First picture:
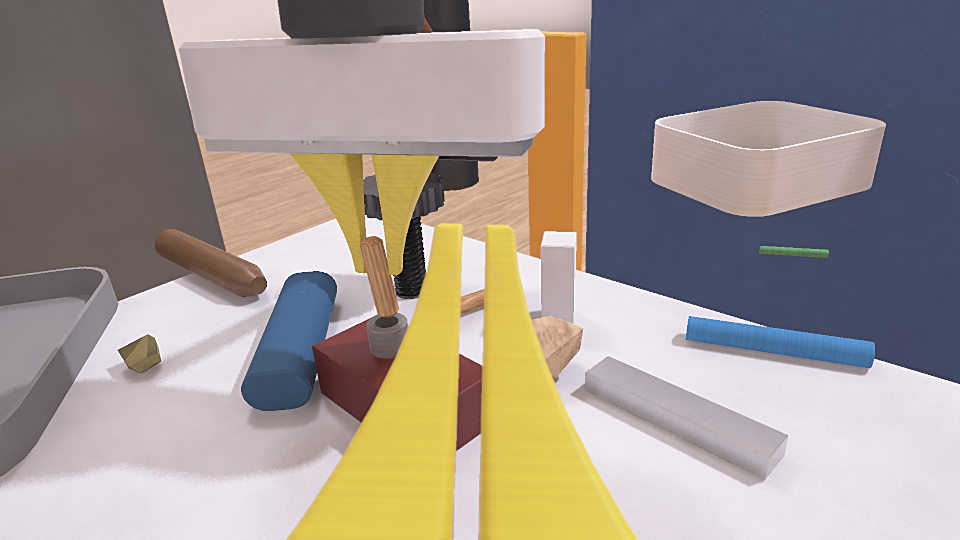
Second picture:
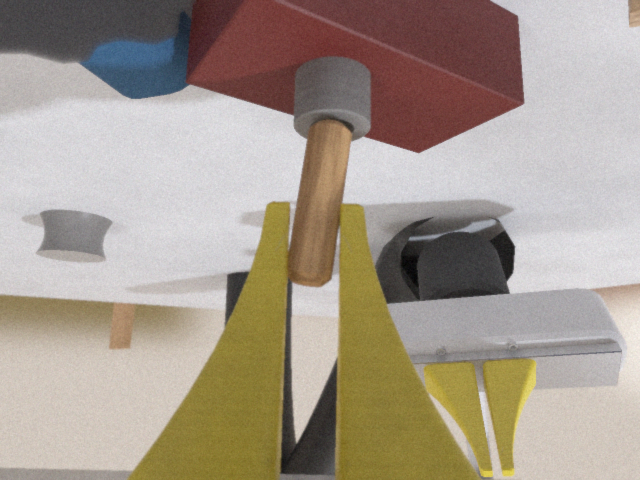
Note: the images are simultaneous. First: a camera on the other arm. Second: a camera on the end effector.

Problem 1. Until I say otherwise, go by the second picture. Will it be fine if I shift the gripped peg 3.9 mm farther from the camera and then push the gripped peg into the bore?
Not yet. Tilt the gripped peg's back end 7 deg right, pivoting on its leading end. Then make that move, and push it straight in.
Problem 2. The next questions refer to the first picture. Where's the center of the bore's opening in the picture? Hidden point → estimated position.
(386, 321)
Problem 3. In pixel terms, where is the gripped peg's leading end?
(389, 314)
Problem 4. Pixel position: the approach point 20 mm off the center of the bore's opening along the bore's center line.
(381, 280)
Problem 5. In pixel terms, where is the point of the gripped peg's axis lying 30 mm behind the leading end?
(373, 250)
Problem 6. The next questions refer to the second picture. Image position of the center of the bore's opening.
(331, 128)
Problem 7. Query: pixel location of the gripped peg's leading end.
(331, 126)
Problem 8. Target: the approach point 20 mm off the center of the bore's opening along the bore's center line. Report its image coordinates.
(330, 213)
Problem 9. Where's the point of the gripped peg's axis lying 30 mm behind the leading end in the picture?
(310, 259)
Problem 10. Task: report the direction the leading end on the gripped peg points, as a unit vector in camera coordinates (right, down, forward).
[0.14, -0.96, 0.24]
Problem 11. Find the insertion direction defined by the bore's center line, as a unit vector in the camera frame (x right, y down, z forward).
[0.02, -0.97, 0.23]
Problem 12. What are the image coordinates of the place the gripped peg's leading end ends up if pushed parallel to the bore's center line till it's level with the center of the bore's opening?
(331, 120)
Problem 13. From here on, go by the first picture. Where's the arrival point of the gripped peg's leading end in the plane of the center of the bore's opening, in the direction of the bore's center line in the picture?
(389, 317)
